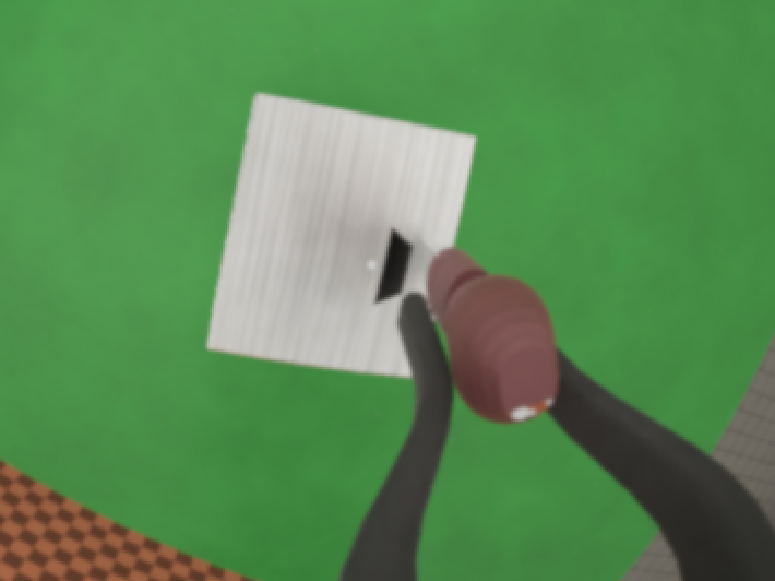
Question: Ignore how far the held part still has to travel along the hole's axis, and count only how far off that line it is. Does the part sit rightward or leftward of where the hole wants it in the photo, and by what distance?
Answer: Rightward, 8.8 mm
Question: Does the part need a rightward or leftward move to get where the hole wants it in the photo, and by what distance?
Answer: Leftward, 8.8 mm
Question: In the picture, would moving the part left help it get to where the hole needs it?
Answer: Yes
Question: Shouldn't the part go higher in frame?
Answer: No
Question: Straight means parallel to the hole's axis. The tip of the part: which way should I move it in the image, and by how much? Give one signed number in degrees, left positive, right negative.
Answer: 8°
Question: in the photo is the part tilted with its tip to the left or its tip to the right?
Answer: right
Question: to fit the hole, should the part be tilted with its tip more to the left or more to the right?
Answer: left
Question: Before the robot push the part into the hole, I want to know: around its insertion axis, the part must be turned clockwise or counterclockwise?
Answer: Clockwise
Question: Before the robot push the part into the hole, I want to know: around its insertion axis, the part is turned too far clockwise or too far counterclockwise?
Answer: Too far counterclockwise
